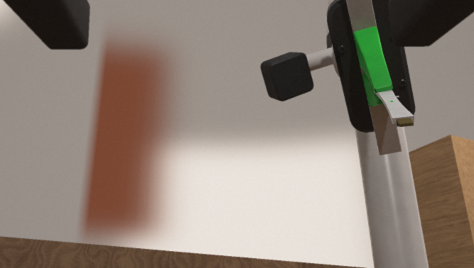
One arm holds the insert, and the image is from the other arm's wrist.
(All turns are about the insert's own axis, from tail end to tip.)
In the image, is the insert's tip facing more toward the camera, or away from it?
toward
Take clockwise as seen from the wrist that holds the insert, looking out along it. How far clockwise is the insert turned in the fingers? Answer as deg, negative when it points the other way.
-8
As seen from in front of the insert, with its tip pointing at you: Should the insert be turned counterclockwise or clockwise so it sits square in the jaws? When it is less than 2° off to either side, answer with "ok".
counterclockwise
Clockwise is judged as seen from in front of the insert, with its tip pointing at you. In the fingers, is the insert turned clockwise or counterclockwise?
clockwise
